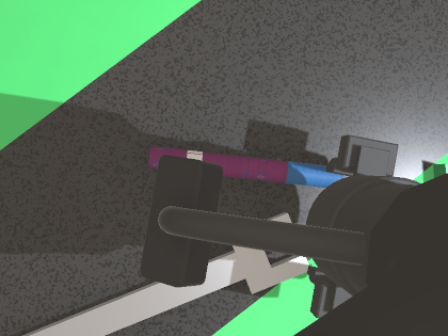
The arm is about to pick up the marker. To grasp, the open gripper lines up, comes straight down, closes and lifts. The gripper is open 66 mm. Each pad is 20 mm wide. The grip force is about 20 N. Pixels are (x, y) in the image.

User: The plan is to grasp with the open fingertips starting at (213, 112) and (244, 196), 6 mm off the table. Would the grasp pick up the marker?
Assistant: Yes.
